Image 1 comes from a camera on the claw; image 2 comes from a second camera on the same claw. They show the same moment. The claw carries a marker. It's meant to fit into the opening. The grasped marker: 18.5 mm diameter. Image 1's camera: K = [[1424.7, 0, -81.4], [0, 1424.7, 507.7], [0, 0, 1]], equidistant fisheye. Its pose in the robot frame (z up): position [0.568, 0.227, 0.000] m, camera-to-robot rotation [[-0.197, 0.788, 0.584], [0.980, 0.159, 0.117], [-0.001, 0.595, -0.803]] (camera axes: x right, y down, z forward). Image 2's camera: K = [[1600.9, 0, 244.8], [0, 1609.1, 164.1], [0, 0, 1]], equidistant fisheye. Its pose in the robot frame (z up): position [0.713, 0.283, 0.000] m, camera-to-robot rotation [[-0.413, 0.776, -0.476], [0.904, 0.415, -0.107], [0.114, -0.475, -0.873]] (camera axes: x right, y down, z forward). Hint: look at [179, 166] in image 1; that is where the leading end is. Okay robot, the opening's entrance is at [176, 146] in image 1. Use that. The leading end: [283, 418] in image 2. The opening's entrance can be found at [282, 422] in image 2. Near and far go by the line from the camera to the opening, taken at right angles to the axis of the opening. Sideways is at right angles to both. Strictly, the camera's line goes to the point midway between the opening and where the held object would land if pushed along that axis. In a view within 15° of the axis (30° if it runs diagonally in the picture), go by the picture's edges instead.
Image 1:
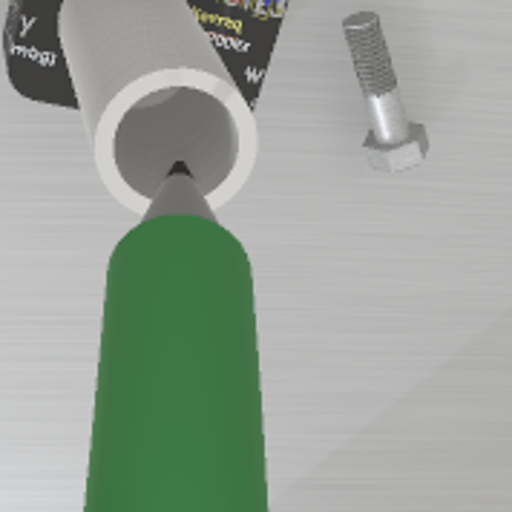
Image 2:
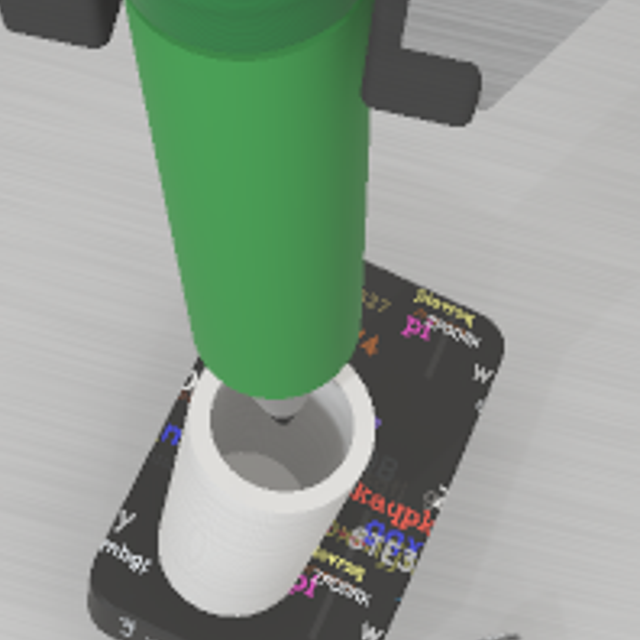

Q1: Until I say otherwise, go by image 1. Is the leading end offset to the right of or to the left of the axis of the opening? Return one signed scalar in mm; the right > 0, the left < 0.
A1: -0.8
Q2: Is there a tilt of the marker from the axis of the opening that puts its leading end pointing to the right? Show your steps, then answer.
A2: Leading end at [179, 166]
50 mm back along its center line: [179, 348]
If it were straight, that would be at [246, 333]
The difference has a component of 68.0 px to the left
At about 8.5 px/mm, that's 68.0 / 8.5 = 8.0 mm
Its tail end leans asin(8.0 / 50) = 9° that way, so its leading end points to the right
Answer: Yes
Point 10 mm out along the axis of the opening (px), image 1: [187, 172]
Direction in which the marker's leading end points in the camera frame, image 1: [0.15, -0.63, 0.76]
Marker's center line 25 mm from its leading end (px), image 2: [278, 347]
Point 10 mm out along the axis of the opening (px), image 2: [293, 395]
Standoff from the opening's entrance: 4.8 mm
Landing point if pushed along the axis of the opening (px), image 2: [278, 430]
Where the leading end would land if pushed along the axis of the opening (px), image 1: [174, 153]
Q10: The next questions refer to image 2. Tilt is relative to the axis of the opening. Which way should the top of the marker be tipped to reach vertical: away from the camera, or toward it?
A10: away
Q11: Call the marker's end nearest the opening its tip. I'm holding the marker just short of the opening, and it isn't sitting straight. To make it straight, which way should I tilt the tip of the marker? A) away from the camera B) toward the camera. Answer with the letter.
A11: B
